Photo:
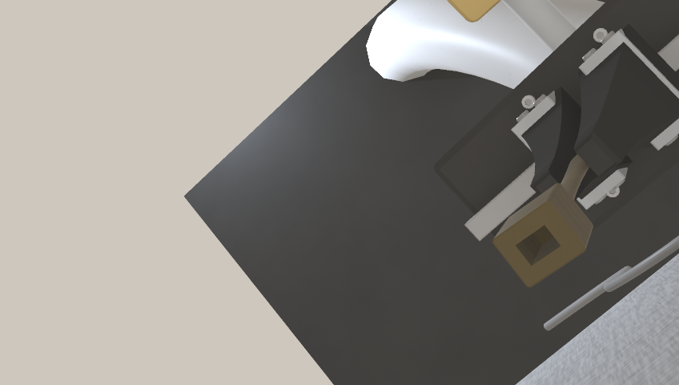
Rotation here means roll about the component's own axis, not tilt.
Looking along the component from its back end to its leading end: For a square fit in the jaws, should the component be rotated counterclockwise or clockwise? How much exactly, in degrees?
5 degrees clockwise

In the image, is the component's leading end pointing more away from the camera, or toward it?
toward
